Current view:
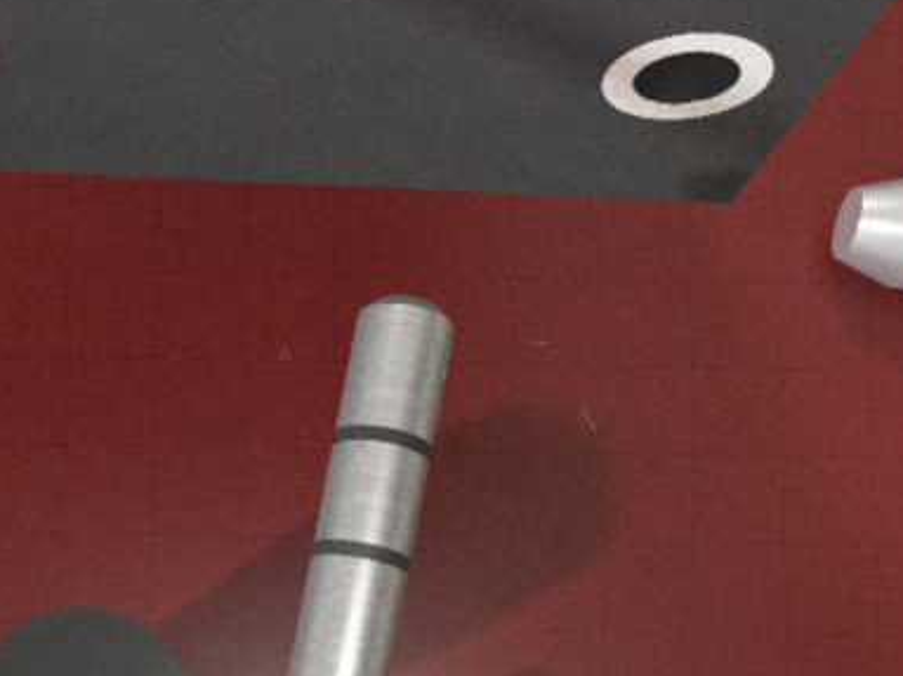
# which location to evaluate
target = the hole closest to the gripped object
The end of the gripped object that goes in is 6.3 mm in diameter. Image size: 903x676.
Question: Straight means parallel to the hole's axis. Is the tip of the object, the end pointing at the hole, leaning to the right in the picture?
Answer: Yes
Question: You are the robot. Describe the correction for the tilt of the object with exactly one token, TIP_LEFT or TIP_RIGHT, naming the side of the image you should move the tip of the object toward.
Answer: TIP_LEFT
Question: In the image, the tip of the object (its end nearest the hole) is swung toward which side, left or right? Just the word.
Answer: right
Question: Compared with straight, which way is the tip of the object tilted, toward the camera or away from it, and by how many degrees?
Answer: Away from the camera, 2°
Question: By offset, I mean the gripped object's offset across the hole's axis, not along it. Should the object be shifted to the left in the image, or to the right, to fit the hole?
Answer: It should be shifted to the right.
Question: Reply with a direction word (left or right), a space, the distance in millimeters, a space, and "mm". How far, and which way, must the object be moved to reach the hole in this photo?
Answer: right 17 mm
